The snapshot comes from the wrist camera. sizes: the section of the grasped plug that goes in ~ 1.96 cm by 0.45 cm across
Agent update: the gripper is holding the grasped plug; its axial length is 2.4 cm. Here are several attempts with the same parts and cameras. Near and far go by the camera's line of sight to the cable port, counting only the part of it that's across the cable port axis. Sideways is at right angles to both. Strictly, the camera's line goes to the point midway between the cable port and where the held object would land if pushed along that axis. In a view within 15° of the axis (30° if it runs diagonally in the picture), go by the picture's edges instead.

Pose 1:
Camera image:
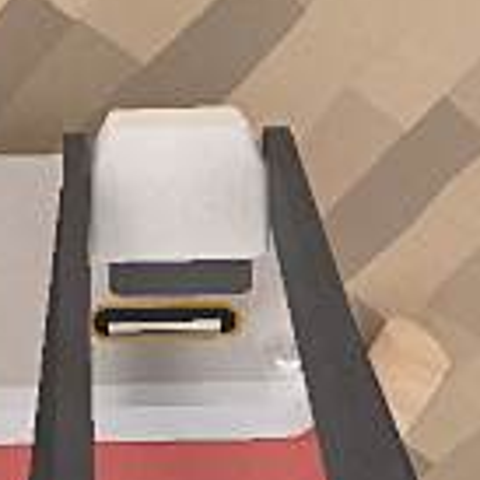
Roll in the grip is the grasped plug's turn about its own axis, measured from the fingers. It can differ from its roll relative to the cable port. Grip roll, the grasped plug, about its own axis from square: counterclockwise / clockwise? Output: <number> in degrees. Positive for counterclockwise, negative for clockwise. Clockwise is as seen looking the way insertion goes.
0.0
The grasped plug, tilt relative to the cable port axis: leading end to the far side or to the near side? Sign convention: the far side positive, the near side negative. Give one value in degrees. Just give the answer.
-9.0
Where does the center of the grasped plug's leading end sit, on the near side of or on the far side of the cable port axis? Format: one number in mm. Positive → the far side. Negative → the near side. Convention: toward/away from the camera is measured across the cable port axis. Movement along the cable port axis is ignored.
-1.1
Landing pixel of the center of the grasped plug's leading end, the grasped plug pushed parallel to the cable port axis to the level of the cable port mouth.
(180, 328)

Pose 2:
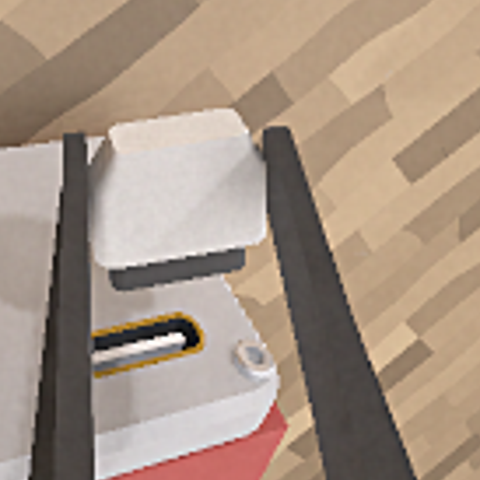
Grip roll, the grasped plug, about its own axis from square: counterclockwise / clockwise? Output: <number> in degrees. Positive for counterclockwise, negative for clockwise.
10.7
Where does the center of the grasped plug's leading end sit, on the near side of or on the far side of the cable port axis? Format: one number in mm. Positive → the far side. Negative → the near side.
2.6
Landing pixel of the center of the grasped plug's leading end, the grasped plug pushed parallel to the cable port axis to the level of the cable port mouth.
(149, 333)

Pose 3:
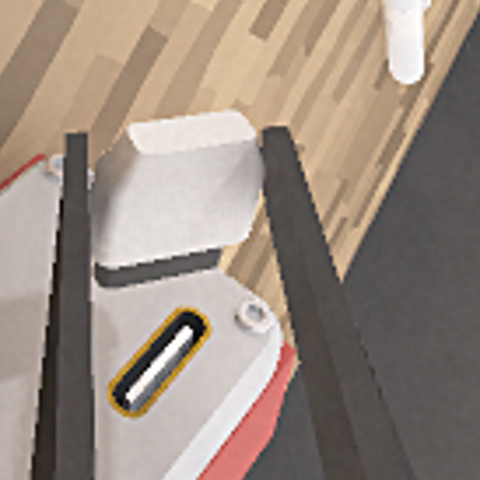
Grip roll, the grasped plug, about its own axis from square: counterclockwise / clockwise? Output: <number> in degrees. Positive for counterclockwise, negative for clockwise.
21.9
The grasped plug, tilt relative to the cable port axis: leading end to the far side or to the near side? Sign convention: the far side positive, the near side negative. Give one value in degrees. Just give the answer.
-6.2
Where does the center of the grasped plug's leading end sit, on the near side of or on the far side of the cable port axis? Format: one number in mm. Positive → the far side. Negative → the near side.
-2.1
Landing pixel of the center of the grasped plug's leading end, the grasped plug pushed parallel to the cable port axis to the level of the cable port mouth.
(138, 365)

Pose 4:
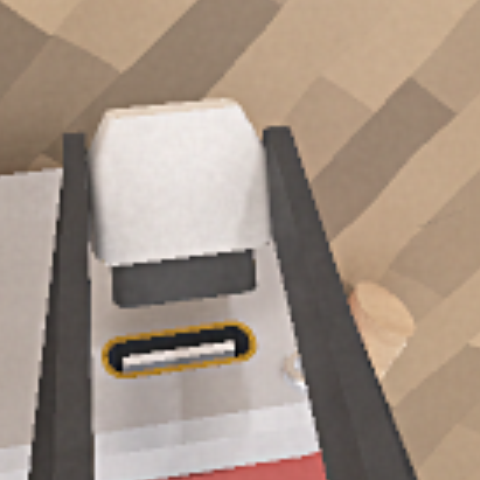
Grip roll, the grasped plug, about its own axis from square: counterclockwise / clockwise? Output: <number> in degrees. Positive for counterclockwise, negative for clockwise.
10.7
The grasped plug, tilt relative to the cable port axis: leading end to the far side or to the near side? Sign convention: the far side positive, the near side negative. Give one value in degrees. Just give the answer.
-26.6
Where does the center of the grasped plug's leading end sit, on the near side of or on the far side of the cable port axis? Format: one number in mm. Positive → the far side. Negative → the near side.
-2.0
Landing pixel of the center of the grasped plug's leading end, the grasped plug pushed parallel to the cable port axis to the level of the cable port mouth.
(185, 362)

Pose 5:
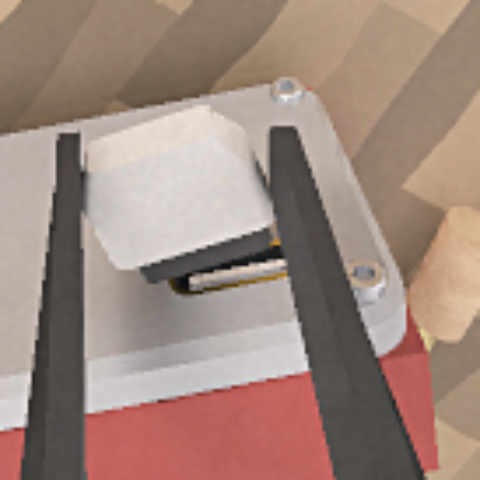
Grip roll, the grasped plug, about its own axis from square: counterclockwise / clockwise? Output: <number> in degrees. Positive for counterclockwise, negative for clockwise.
1.5
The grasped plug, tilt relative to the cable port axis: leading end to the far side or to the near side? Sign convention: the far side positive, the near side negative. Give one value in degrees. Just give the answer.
6.0
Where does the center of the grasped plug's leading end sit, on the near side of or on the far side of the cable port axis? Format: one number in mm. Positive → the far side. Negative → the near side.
-0.5
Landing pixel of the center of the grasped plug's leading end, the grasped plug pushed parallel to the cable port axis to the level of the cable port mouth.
(210, 273)

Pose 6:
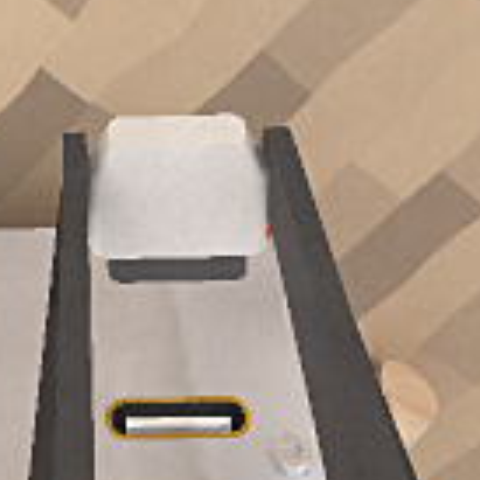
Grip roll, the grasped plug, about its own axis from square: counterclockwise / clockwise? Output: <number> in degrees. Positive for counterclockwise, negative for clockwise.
0.0
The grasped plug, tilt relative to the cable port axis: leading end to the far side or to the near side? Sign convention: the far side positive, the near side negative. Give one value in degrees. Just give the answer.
0.0
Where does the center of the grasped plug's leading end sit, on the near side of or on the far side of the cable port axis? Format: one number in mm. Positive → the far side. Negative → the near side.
0.0
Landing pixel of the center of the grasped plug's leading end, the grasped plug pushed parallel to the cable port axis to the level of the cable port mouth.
(177, 417)

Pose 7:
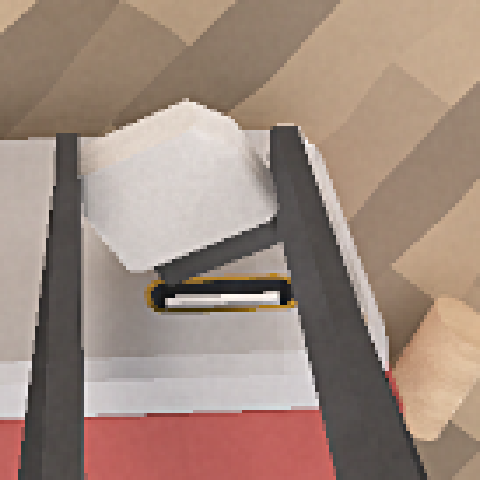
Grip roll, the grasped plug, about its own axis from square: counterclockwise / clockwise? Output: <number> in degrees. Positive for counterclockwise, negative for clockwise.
-4.1
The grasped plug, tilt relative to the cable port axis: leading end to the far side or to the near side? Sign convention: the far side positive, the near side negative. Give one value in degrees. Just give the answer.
10.9
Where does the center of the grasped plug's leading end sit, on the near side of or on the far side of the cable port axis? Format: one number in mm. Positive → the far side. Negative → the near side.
2.3
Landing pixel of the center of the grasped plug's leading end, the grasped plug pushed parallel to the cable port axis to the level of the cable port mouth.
(224, 282)

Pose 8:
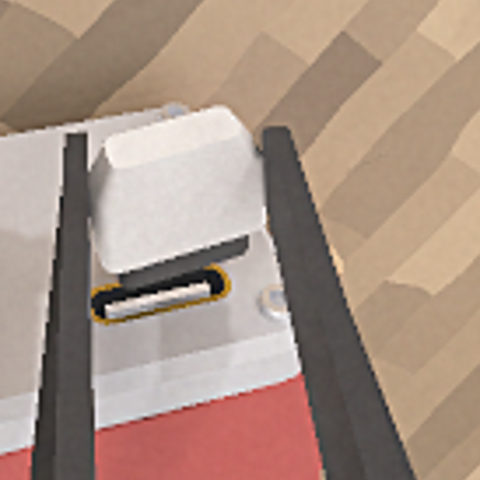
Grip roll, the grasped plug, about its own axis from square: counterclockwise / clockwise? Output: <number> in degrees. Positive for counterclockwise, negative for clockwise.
14.4
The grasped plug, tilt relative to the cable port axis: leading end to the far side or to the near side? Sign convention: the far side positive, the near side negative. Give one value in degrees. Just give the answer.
6.7
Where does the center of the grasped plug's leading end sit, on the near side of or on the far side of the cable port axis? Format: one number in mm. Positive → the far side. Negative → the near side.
1.3
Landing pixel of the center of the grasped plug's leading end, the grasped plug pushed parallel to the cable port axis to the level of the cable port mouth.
(181, 288)
